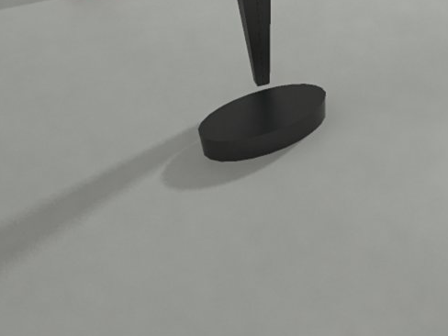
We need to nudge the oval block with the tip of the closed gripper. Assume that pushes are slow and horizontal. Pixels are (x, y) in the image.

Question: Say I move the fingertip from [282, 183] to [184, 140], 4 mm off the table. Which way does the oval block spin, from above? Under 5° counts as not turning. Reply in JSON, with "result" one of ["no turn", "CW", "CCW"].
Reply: {"result": "CW"}
